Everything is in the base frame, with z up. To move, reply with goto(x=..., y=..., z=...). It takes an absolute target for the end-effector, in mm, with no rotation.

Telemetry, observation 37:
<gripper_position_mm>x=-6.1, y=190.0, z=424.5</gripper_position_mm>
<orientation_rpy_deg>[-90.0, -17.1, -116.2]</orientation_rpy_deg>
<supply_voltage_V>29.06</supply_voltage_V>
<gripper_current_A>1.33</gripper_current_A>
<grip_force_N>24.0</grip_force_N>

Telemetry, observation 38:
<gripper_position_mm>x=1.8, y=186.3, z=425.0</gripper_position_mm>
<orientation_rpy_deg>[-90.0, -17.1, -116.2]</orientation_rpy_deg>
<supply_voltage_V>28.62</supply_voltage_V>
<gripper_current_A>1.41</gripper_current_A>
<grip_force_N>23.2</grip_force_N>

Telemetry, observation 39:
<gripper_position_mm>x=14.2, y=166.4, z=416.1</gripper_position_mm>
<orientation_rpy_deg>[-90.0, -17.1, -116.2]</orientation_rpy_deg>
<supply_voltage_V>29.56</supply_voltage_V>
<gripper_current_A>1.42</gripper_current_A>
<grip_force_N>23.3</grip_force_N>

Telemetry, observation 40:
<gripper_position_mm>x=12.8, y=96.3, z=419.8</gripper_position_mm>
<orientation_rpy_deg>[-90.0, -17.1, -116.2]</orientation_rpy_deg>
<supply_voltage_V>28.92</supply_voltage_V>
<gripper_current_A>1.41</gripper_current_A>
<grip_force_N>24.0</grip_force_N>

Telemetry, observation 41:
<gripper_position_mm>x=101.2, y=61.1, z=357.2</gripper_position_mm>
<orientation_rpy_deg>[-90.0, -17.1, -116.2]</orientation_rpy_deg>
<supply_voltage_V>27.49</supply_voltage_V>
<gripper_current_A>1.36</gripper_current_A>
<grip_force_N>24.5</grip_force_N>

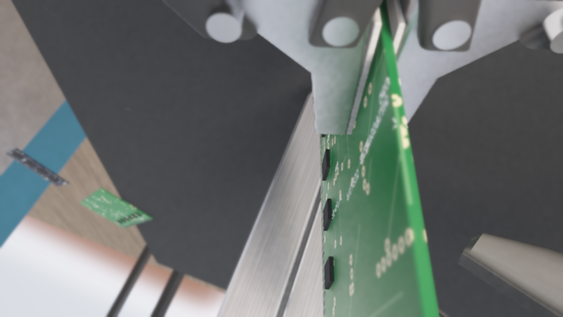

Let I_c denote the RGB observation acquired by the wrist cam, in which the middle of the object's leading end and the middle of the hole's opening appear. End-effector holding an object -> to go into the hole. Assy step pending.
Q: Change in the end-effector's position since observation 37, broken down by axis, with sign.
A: x=107.3, y=-128.9, z=-67.3
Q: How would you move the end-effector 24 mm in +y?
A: goto(x=101.2, y=85.1, z=357.2)
